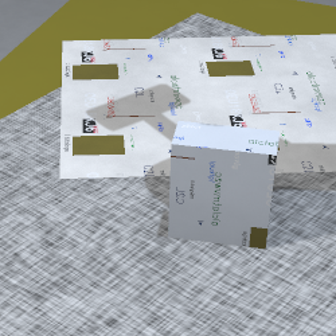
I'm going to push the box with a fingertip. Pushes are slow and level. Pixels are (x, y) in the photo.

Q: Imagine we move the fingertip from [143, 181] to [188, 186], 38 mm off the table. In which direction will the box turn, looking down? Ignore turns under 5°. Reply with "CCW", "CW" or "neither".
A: CCW
